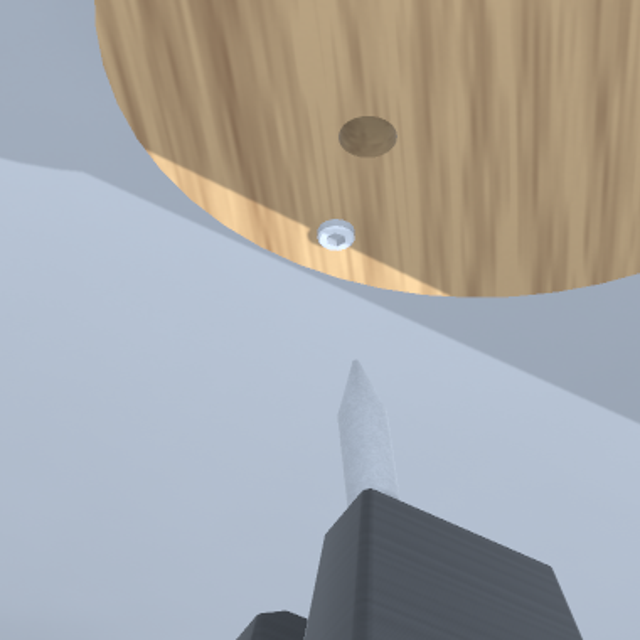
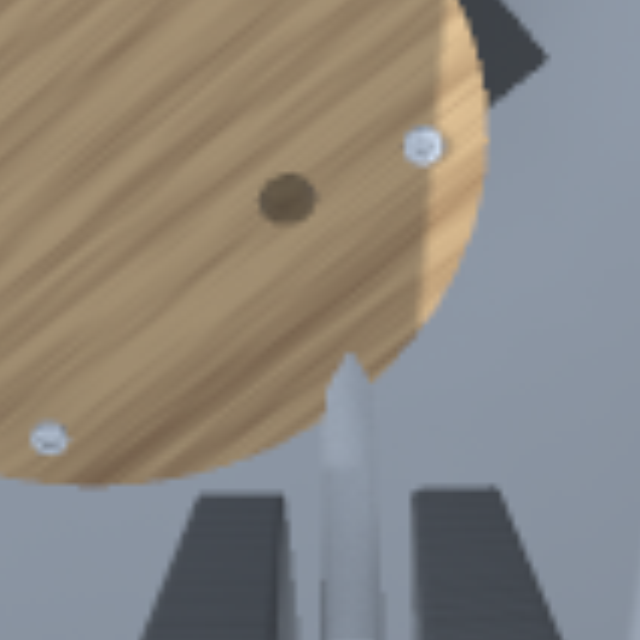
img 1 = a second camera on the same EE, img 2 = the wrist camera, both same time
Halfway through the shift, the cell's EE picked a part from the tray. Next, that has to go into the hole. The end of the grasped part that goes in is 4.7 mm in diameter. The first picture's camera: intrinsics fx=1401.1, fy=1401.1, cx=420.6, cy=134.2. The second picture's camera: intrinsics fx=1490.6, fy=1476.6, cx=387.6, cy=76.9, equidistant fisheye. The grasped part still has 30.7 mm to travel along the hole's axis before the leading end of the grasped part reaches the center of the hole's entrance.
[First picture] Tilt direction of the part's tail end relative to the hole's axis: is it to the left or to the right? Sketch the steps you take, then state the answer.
Tip at (355,362)
10 mm back along its center line: (365,438)
If it were straight, that would be at (356,449)
The difference has a component of 9.4 px to the right
At about 10.74 px/mm, that's 9.4 / 10.74 = 0.9 mm
Its tail end leans asin(0.9 / 10) = 5° that way, so its tip points to the left
=> Right

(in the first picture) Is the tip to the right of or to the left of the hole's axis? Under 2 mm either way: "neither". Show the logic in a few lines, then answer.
Tip at (355,362), hole at (367,137)
Gap along the axis ≈ 30.7 mm
Pushed straight in, it lands at (354,142)
Its miss has a component of 13.3 px to the left
Scale that way ≈ 8.78 px/mm
Offset = 13.3 / 8.78 = 1.5 mm
=> neither

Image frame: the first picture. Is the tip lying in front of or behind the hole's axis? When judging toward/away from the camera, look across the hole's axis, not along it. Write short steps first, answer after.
The first picture: tip at (355,362), hole at (367,137)
The second picture: tip at (350,354), hole at (287,199)
Let g be the gap along the axis, d the offset away from the first picture's camera, and s the offset to the right in the first picture
s ≈ -1.5 mm
In the first picture it looks 22.2 mm out along the axis: 0.7 g + 0.71 d = 22.2
In the second picture it looks 1.3 mm across the axis (right is positive): 0.94 d - 0.35 s = 1.3
Solving: g = 30.9 mm, d = 0.8 mm
=> Behind

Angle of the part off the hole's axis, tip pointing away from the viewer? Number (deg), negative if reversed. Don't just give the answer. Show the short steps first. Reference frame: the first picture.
If it were straight, the part would be seen about 54° from end-on
It's seen about 45° from end-on
Its tail end leans 54 - 45 = 9° toward the viewer, so its tip points away from the viewer
=> 9
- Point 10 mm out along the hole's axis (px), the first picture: (368,201)
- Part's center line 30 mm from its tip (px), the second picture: (351,568)
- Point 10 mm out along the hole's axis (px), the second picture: (300,243)
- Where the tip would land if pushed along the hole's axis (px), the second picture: (300,204)

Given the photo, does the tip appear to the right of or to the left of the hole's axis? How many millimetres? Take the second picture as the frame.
Right, 1.3 mm

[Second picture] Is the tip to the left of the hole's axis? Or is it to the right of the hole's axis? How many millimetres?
Right, 1.3 mm
